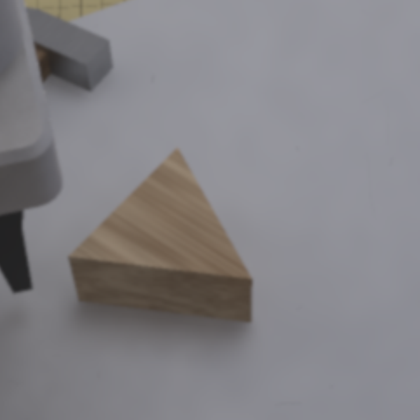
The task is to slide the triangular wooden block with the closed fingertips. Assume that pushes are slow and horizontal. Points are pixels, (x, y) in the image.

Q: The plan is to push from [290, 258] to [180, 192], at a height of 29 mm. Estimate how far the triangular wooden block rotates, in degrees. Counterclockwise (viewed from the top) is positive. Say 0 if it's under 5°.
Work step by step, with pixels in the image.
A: In the image, it goes mostly left.
The center of mass is at [168, 248]. Projected to the push's height, it's at [167, 236].
The push's line passes above the center of mass.
Pushing left, above the center of mass, turns it counterclockwise.
Answer: 16
